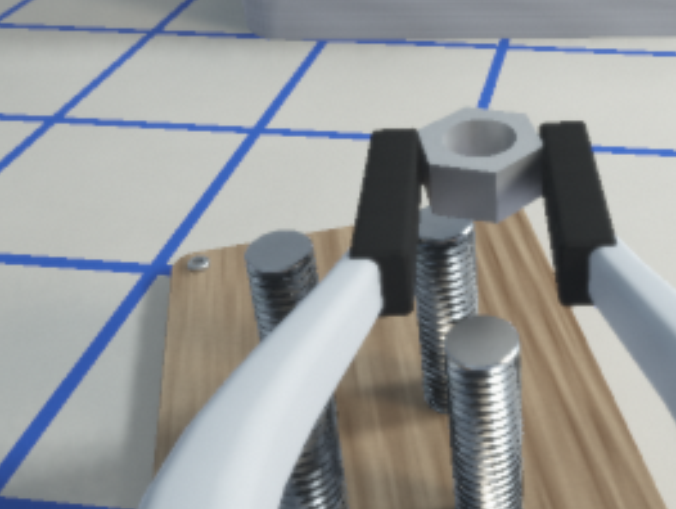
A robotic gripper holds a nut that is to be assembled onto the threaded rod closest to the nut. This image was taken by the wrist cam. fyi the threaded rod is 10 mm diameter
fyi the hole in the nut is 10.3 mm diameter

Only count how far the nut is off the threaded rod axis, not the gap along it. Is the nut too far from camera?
No

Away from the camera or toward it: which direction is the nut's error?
Toward the camera.

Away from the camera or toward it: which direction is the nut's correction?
Away from the camera.

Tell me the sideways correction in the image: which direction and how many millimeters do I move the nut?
Left, 6 mm

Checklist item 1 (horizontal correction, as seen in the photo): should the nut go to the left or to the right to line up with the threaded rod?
Left
